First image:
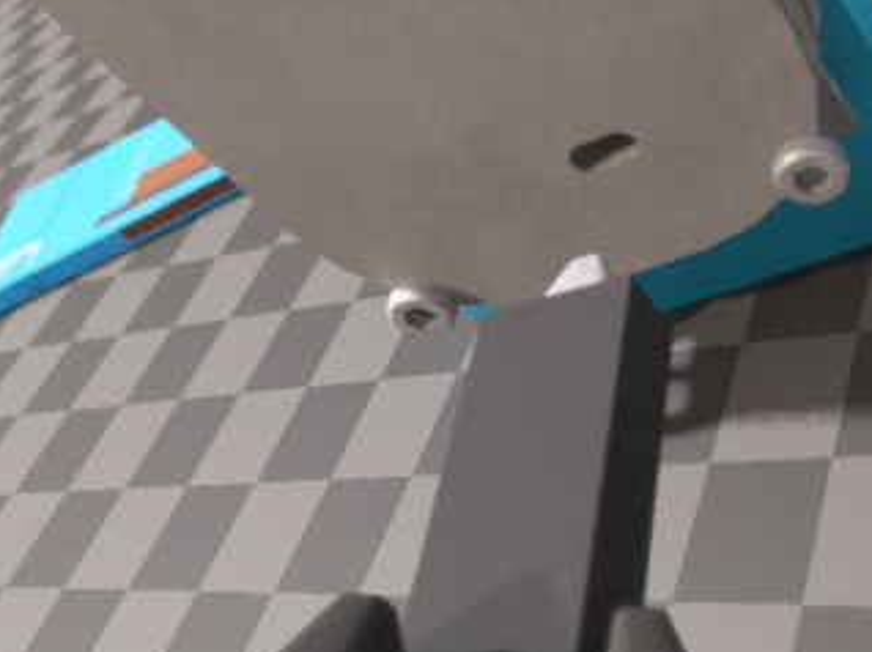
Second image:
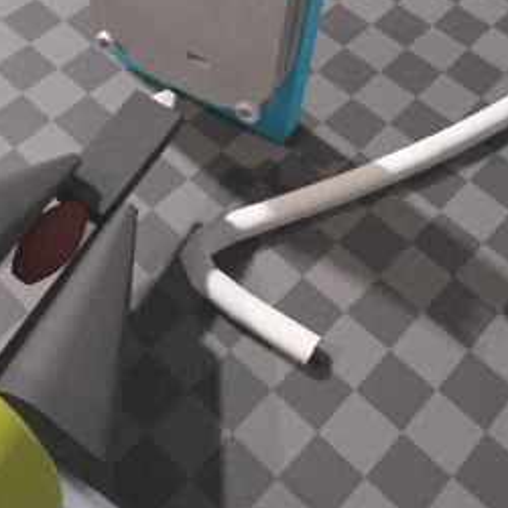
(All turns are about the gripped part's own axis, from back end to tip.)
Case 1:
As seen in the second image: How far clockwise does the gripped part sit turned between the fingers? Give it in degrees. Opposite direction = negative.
-24
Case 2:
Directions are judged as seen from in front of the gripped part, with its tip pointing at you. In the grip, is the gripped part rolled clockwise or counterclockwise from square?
clockwise
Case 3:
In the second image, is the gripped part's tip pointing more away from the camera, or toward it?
away
